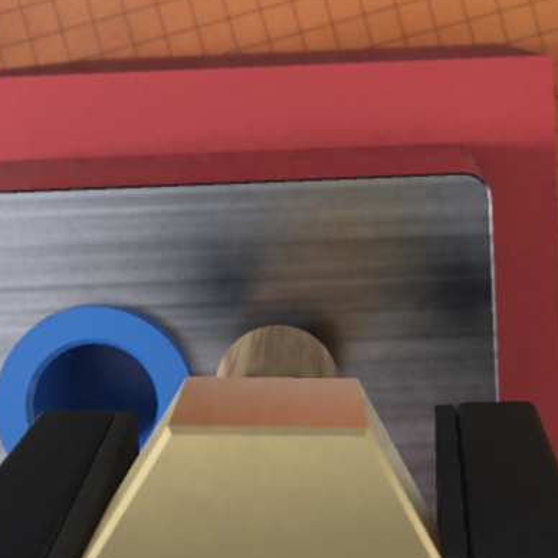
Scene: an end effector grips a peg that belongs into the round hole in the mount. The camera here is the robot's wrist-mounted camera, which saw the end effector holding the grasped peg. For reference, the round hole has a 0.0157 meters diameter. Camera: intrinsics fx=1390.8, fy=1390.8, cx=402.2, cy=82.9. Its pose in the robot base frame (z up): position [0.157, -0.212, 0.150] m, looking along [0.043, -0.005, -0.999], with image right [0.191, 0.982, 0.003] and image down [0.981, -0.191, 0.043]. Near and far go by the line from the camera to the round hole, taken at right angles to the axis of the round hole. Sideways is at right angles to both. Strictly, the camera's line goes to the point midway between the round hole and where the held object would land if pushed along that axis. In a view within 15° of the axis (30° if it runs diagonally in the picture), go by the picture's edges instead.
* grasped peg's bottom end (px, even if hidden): (277, 384)
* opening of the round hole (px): (94, 406)
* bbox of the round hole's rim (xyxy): [31, 344, 156, 468]
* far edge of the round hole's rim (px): (63, 460)
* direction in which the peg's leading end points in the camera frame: [-0.08, 0.02, 1.00]
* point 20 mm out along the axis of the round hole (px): (54, 456)
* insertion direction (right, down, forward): [0.00, -0.04, 1.00]
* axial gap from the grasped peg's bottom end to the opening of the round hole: 4 mm
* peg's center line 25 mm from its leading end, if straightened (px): (256, 447)
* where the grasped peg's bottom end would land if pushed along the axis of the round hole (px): (280, 375)
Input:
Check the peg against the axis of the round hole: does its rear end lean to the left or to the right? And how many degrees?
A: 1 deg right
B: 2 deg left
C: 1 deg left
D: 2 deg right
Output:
D
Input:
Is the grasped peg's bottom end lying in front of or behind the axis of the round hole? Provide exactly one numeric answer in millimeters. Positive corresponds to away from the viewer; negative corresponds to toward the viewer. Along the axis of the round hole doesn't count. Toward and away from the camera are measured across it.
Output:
-15
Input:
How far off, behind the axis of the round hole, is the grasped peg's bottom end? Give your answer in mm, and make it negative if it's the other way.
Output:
-15
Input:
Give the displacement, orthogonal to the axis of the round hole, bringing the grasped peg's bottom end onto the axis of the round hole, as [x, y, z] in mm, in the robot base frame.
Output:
[-0.6, -23.5, 0.0]
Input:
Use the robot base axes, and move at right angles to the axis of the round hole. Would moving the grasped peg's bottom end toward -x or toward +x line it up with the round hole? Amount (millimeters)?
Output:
1 mm -x
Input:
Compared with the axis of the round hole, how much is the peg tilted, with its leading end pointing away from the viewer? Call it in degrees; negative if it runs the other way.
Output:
+5
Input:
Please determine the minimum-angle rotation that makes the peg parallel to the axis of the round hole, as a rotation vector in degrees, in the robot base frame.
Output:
[5, 2, 0]
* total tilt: 5 deg
